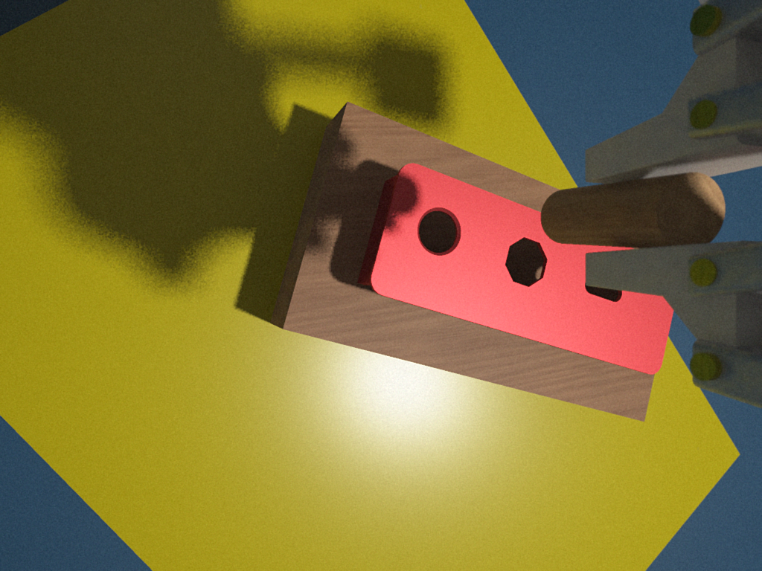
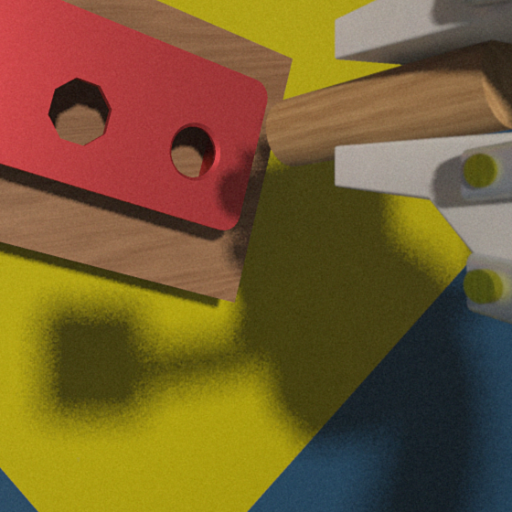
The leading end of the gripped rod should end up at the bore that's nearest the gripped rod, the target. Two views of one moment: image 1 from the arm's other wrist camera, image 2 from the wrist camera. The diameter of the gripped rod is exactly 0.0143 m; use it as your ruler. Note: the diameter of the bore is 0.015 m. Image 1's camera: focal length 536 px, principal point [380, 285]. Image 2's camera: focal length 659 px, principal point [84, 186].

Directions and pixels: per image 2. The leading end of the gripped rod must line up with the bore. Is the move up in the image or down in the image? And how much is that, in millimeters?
Down, 2.1 mm
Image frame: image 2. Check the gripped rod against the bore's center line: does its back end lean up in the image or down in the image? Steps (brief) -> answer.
Tip at [290, 132]
30 mm back along its center line: [425, 101]
If it were straight, that would be at [407, 119]
The difference has a component of 15.6 px up in the image
At about 5.93 px/mm, that's 15.6 / 5.93 = 2.6 mm
Its back end leans asin(2.6 / 30) = 5° that way, so its tip points down in the image
Final answer: Up
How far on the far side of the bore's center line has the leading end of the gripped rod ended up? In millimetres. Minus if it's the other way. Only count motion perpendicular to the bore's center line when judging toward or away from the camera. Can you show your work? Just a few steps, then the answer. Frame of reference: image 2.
Image 2: tip at [290, 132], bore at [195, 151]
Image 1: tip at [565, 216], bore at [439, 231]
Let g be the gap along the axis, d the offset away from image 2's camera, and s the offset downward in image 2
s ≈ -2.1 mm
In image 2 it looks 20.0 mm out along the axis: 0.51 g + 0.86 d + 0.01 s = 20.0
In image 1 it looks 32.8 mm out along the axis: 0.45 g - 0.89 d + 0.1 s = 32.8
Solving: g = 54.9 mm, d = -9.3 mm
Final answer: -9.3
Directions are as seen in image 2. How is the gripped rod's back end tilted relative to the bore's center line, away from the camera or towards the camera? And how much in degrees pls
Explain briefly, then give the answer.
Tip at [290, 132]
30 mm back along its center line: [425, 101]
If it were straight, that would be at [407, 119]
The difference has a component of 21.6 px away from the camera
At about 4.45 px/mm, that's 21.6 / 4.45 = 4.9 mm
Its back end leans asin(4.9 / 30) = 9° that way, so its tip points towards the camera
Final answer: Away, 9°
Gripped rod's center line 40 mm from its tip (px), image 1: [677, 212]
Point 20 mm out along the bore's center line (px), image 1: [467, 225]
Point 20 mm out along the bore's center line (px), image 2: [234, 147]
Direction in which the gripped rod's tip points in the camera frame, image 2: [-0.49, 0.11, 0.86]
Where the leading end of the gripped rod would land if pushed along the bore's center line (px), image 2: [166, 147]
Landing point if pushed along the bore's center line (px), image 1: [463, 235]
